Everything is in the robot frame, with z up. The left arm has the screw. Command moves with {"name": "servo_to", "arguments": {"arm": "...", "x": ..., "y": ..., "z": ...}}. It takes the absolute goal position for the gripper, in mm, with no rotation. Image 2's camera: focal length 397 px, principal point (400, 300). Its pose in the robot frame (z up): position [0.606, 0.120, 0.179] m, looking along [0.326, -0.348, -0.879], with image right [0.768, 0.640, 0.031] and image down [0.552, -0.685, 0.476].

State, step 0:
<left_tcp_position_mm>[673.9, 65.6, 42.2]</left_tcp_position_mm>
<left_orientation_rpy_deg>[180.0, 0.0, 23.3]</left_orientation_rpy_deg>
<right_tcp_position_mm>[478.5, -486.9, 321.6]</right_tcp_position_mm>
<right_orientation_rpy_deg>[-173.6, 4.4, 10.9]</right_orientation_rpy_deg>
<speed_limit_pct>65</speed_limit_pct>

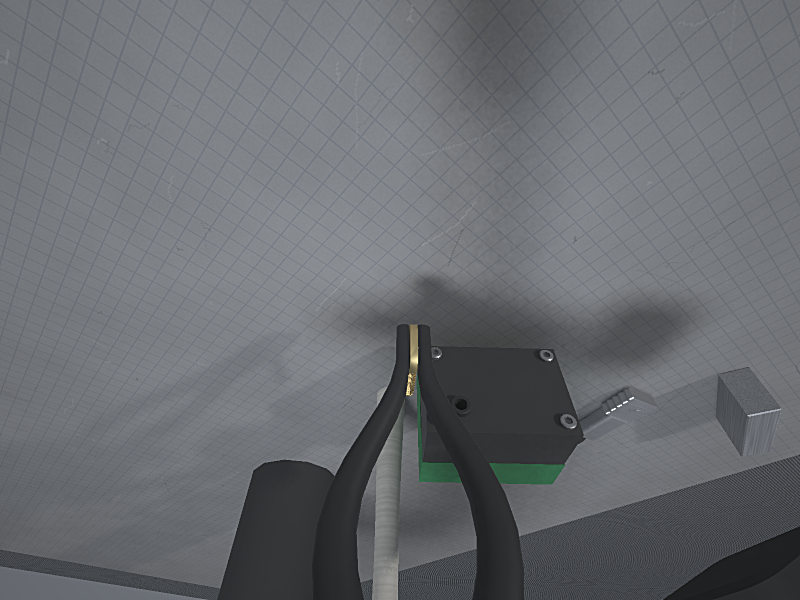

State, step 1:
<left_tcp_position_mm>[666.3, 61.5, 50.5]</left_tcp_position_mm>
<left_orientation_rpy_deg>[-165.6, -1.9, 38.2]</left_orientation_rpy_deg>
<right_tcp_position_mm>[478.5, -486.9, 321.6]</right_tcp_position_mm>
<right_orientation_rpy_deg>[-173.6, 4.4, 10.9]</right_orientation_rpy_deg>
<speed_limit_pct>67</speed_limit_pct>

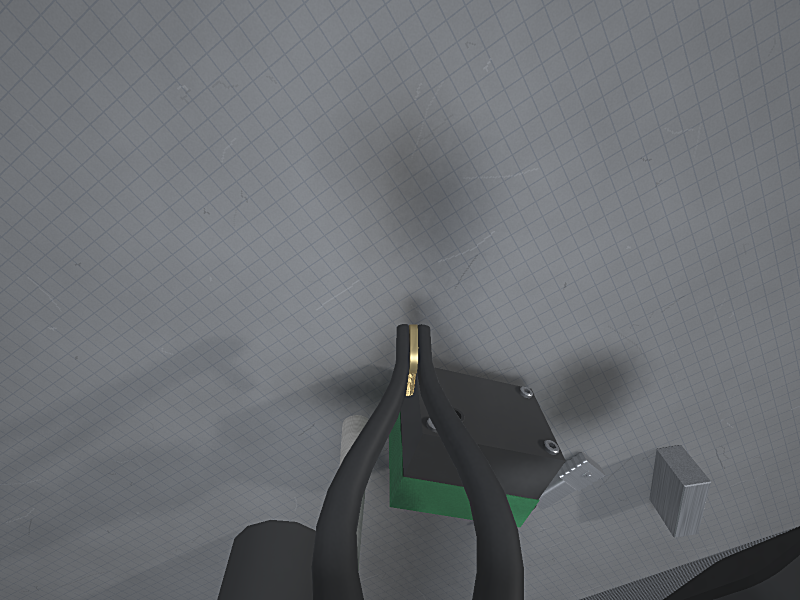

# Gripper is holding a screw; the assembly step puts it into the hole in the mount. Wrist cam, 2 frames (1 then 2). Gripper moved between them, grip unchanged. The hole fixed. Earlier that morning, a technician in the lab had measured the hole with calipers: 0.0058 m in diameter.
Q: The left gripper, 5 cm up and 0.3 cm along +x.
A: {"name": "servo_to", "arguments": {"arm": "left", "x": 669.3, "y": 61.5, "z": 100.5}}
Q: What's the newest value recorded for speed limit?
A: 67%
